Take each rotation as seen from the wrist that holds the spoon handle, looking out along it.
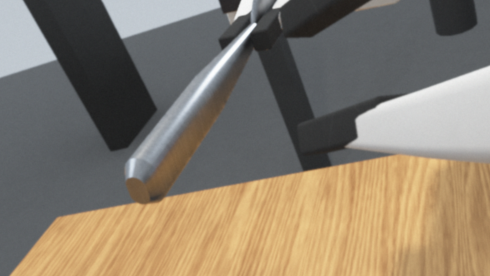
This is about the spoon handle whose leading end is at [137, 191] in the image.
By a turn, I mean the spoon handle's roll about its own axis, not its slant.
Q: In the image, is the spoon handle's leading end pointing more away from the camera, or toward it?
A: toward
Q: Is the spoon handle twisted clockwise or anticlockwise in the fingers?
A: anticlockwise
